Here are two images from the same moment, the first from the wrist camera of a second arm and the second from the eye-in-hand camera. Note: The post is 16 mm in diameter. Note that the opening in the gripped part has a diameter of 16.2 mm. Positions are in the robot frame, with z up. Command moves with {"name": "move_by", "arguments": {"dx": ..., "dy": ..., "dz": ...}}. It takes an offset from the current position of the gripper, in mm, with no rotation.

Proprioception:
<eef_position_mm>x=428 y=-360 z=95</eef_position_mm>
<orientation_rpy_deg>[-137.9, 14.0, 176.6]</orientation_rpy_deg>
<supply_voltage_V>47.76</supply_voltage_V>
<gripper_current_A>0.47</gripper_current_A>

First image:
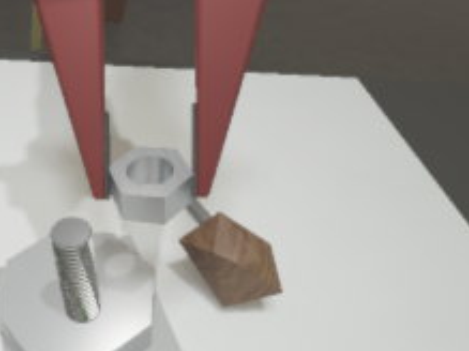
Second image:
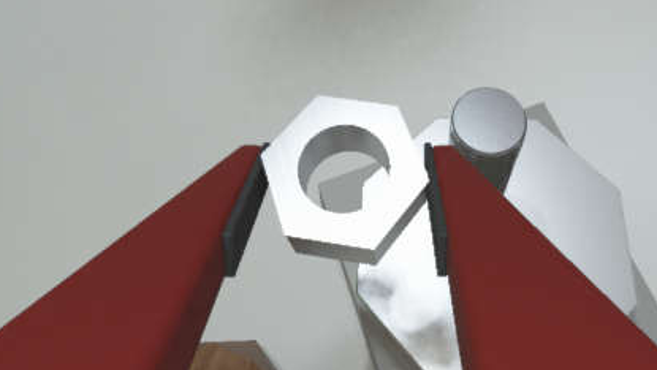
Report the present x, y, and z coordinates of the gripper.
x=428 y=-360 z=95

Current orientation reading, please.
[-137.9, 14.0, 176.6]
